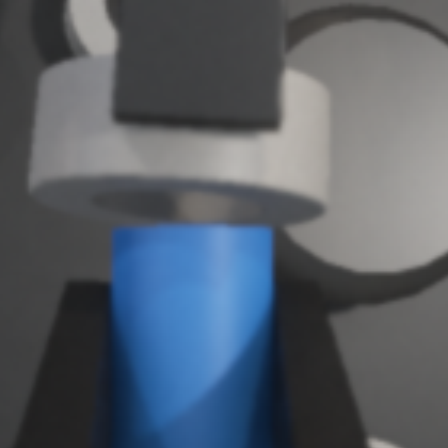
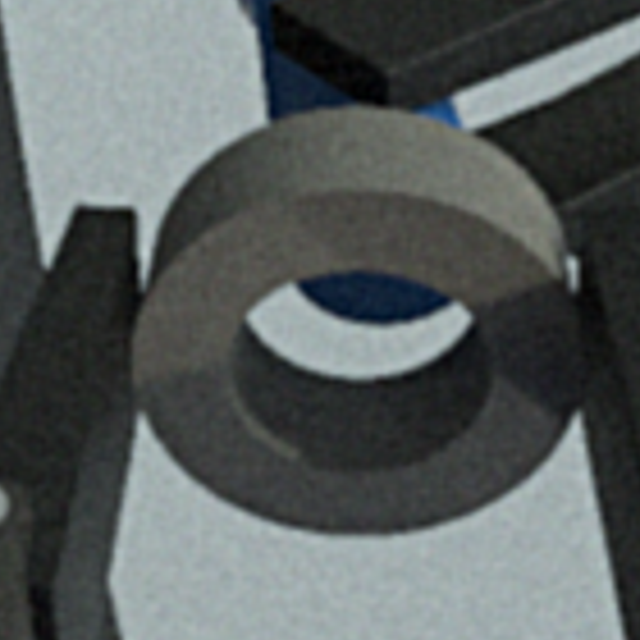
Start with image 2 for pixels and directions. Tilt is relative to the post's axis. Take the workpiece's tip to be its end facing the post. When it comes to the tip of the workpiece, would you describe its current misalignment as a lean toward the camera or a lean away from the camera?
Away
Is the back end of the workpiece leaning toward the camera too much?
Yes
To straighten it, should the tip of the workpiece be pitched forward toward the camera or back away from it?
The tip should be pitched forward toward the camera.
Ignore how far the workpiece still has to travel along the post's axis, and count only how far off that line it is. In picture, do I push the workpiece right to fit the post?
Yes
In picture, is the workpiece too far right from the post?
No
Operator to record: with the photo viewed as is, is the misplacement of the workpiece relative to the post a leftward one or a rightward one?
Leftward
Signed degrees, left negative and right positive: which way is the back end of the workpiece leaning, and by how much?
-5°
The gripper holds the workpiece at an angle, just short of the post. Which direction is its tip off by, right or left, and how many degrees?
Right, 5 degrees
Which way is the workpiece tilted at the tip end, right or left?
Right
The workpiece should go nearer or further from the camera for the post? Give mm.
Nearer, 1.2 mm.
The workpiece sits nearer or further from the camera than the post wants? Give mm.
Further, 1.2 mm.
